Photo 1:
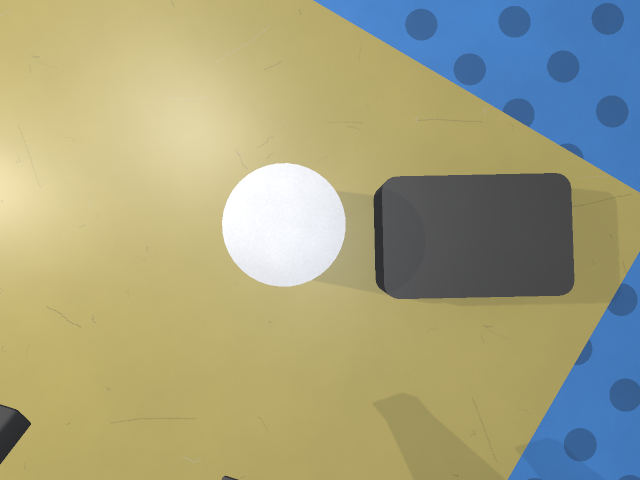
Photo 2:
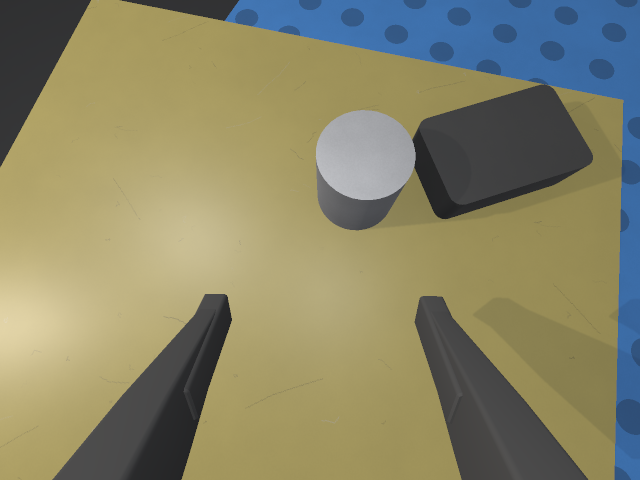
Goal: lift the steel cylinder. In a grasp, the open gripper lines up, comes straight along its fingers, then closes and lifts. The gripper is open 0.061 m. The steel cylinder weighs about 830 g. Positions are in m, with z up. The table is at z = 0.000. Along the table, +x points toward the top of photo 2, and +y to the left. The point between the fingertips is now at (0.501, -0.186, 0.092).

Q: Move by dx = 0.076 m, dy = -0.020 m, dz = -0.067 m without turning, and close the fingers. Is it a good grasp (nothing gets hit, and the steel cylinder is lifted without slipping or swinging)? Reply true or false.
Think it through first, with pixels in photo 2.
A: Open fingertips: (304, 179) and (408, 180)
Their height above the table: 0.025 m
Way in: clear.
The fingers overlap it by 0.036 m from their tips.
Width at the pads: 0.049 m
Once gripped, the pads press on it head-on.
Weight: about 830 g
Center of mass: (359, 176)
The pads can hold that.
Answer: true

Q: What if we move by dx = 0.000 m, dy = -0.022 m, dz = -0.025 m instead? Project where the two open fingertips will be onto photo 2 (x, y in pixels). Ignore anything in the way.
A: (303, 309) and (454, 311)

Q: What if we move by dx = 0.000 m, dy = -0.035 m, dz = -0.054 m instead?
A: (331, 311) and (455, 313)

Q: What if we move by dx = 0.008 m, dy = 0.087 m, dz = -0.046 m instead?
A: (77, 294) and (204, 295)

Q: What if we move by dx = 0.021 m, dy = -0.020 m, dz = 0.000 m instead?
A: (292, 245) and (470, 247)

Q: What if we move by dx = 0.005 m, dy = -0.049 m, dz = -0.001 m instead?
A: (379, 290) and (564, 292)

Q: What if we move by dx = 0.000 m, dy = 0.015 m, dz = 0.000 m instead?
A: (185, 307) and (370, 309)

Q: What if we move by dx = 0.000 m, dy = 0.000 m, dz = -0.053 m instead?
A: (260, 311) and (385, 312)

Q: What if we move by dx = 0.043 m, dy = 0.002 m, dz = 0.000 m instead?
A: (231, 186) and (400, 187)
